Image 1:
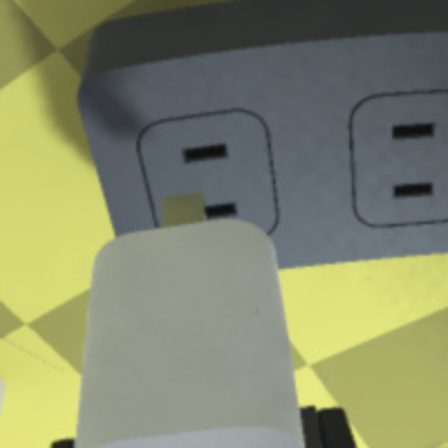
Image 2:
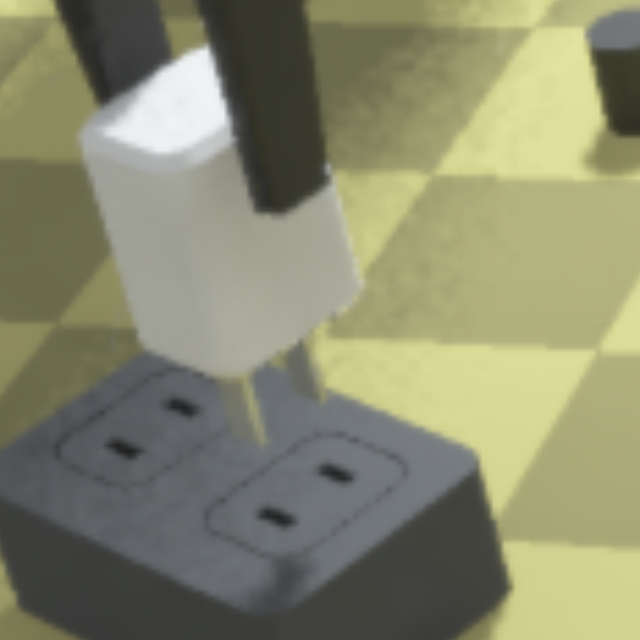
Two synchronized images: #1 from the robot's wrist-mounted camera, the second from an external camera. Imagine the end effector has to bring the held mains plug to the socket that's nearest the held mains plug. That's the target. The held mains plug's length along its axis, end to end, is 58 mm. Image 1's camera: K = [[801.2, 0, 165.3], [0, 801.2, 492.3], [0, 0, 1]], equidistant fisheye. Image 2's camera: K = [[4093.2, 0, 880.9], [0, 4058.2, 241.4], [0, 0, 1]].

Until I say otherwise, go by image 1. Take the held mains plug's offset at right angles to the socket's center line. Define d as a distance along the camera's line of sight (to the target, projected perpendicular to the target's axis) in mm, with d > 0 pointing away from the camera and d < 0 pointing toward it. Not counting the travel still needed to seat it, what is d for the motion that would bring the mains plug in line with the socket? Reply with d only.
2

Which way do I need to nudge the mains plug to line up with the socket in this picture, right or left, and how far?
Right, 4 mm

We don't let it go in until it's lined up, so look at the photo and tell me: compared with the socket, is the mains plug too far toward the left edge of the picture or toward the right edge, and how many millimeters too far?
Toward the left edge, 4 mm

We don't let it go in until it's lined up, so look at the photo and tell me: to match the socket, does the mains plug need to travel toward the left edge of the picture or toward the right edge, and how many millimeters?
Toward the right edge, 4 mm
